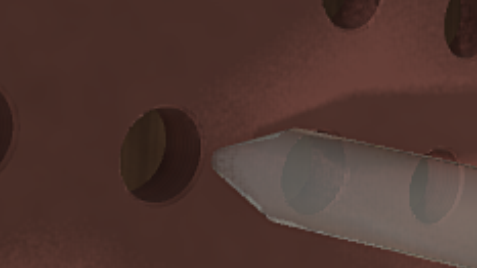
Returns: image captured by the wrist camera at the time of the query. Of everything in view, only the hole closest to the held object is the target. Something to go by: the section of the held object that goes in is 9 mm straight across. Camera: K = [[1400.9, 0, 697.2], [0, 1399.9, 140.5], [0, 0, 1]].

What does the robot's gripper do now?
Swing the held object's back end 8° to the near side, pivoting on its tip. Move the held object 1 mm toward the bottom of the picture and 1 mm to the far side. Then guide it straight in.
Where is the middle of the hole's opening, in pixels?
[164, 155]
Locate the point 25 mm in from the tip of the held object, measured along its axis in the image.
[443, 210]
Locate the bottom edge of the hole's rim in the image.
[150, 202]
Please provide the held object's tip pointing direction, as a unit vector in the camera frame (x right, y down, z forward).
[-0.92, -0.18, 0.35]
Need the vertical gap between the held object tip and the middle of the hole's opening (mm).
8 mm
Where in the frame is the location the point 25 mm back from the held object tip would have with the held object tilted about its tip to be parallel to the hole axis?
[419, 211]
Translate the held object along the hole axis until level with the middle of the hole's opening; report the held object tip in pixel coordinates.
[162, 144]
